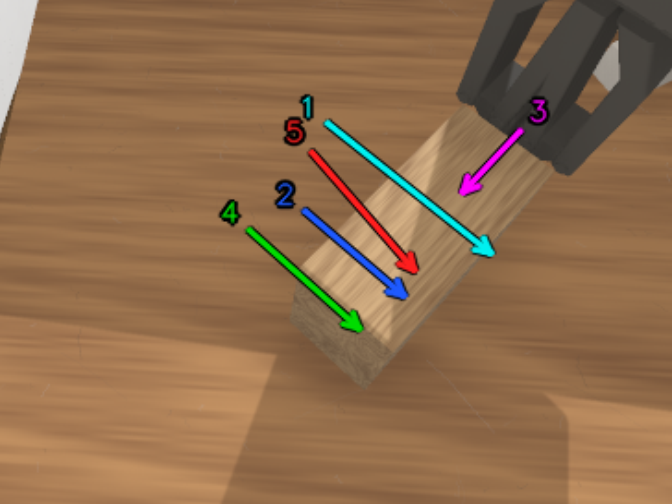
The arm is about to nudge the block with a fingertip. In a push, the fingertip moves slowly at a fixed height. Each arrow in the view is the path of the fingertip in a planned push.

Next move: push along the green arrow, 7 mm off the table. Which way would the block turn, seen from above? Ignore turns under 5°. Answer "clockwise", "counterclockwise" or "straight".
counterclockwise
